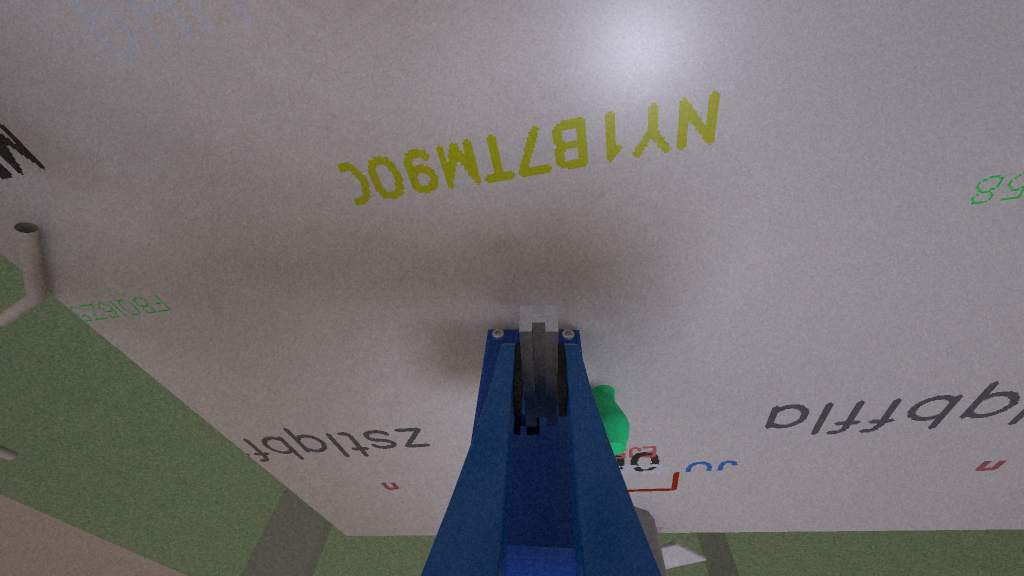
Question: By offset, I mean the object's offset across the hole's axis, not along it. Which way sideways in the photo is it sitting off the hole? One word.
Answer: right

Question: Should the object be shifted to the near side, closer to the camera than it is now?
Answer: No
